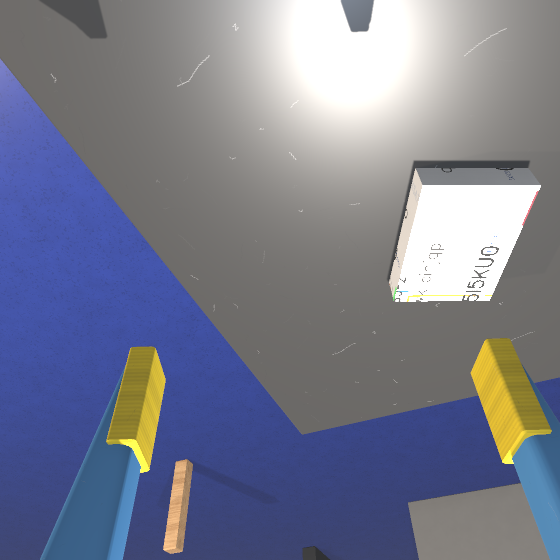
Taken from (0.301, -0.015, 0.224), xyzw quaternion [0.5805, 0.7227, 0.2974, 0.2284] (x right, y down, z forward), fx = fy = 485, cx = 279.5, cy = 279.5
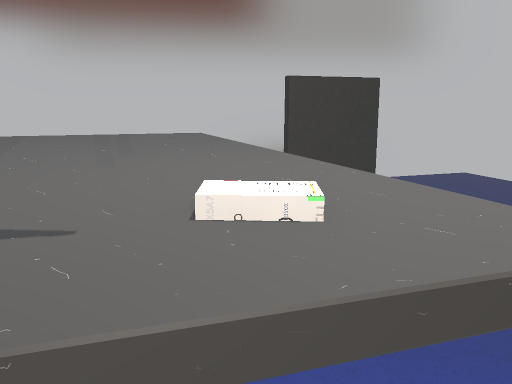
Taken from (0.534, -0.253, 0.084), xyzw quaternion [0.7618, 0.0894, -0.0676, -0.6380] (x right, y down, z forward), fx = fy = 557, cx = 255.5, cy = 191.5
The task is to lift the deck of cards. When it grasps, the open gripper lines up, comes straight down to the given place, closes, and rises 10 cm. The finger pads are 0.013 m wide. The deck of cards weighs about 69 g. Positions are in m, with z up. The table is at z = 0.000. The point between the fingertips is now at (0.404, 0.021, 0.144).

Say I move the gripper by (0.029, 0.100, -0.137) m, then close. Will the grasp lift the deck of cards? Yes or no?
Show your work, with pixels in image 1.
Open fingertips: (382, 212) and (539, 208)
Their height above the table: 0.006 m
Way in: clear.
The fingers overlap it by 0.011 m from their tips.
Width at the pads: 0.059 m
Once gripped, the pads press on it head-on.
Weight: about 69 g
Center of mass: (455, 240), 0.019 m horizontally from the middle of where it's gripped
The pads can hold that.
Answer: Yes

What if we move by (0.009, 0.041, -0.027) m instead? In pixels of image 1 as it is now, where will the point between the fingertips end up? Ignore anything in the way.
(421, 326)

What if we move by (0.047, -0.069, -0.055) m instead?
(111, 298)
